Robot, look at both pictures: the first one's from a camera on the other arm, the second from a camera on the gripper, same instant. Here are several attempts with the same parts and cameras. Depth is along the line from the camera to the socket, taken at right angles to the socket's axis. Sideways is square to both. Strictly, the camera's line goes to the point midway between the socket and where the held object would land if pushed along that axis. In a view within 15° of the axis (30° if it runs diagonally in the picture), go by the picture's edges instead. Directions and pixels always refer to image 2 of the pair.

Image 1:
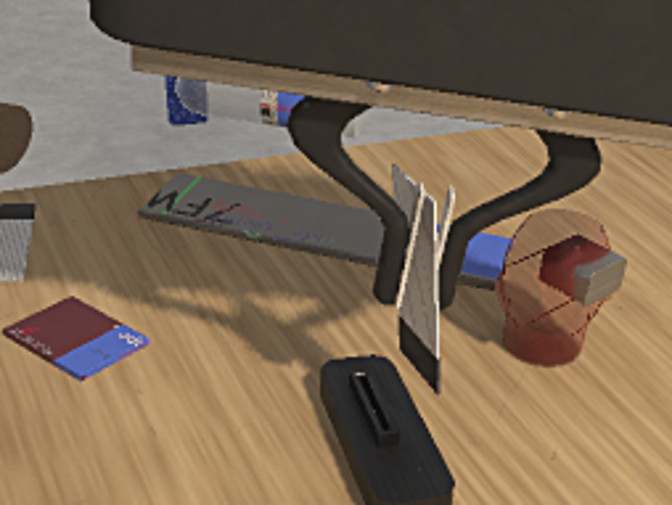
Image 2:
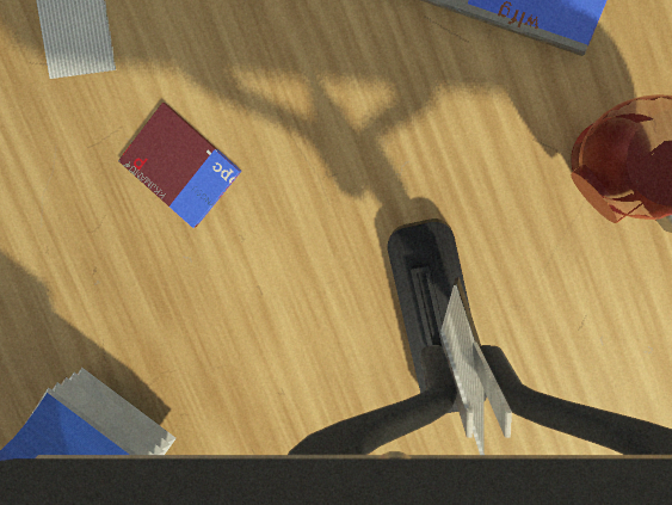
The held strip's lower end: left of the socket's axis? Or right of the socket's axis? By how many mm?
right, 10.7 mm
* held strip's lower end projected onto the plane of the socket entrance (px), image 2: (467, 308)

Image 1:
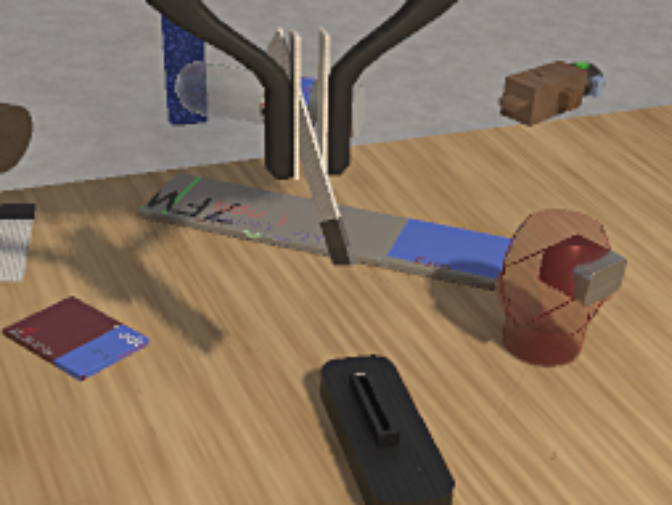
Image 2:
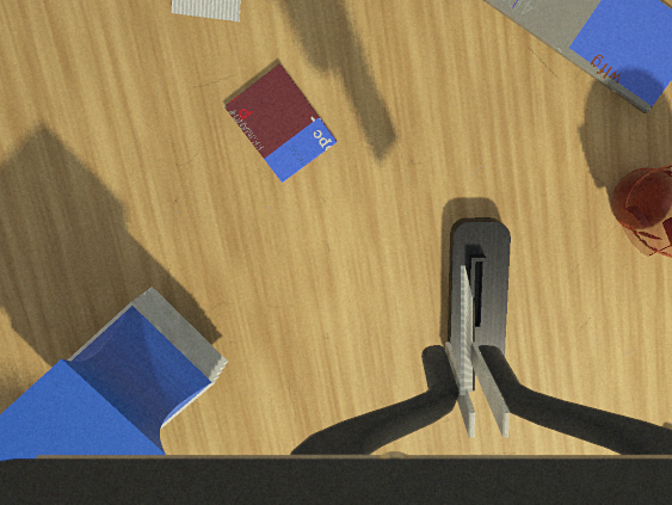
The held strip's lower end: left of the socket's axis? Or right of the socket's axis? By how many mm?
left, 8.3 mm
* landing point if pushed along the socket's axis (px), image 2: (451, 295)

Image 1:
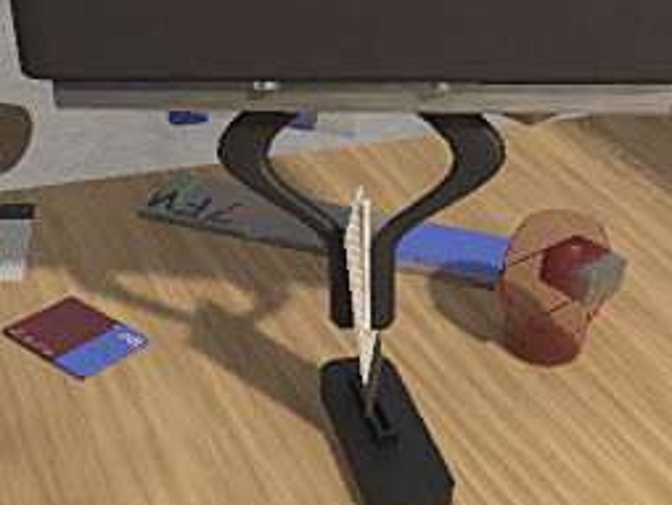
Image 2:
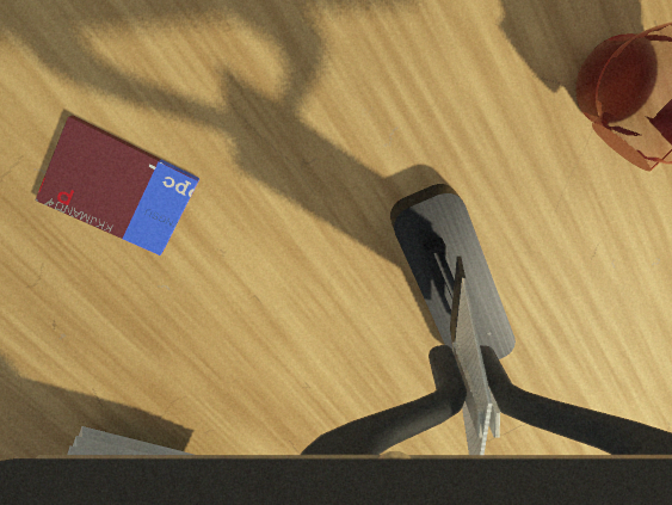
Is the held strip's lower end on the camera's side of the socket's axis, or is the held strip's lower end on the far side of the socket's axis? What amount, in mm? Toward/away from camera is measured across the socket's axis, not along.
camera's side, 0.4 mm
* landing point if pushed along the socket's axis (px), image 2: (451, 286)

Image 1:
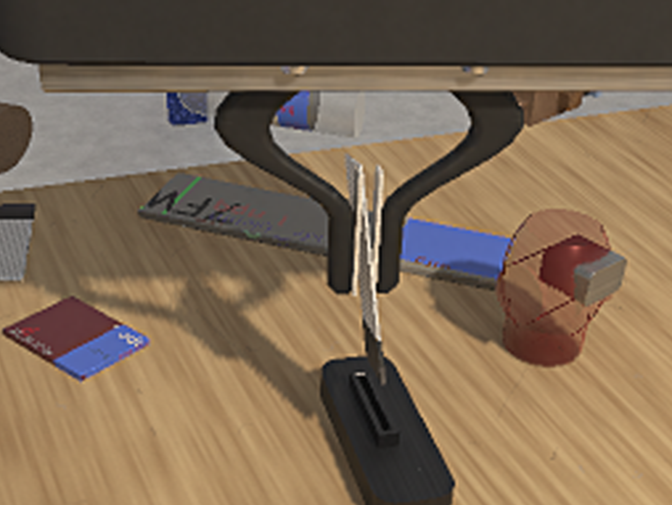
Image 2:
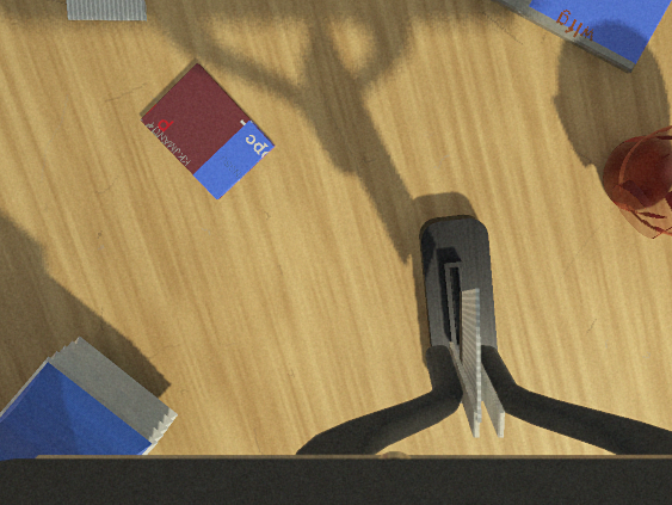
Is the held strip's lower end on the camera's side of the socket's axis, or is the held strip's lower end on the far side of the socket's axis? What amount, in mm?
far side, 2.8 mm
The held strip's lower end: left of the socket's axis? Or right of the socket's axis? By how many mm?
left, 2.3 mm
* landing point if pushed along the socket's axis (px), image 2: (454, 318)

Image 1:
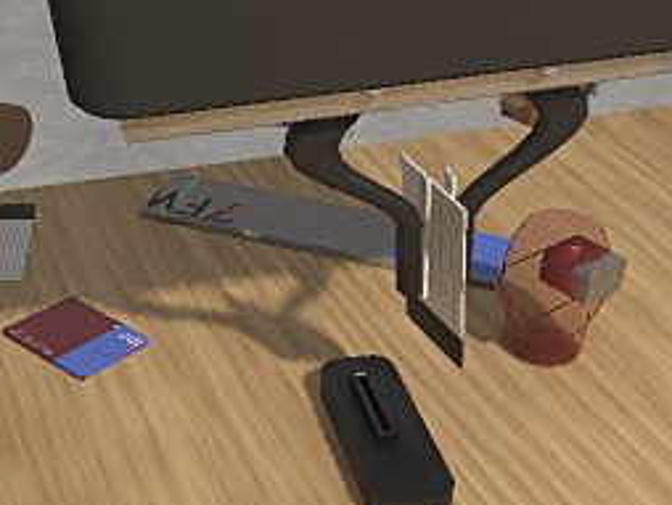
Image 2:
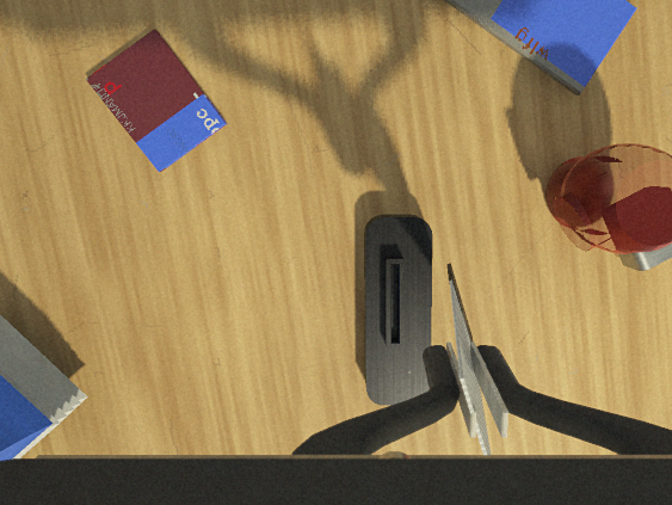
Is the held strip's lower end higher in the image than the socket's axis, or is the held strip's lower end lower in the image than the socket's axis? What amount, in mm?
higher, 4.3 mm
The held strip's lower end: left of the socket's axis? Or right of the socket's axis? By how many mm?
right, 15.7 mm
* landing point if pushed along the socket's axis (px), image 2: (449, 288)
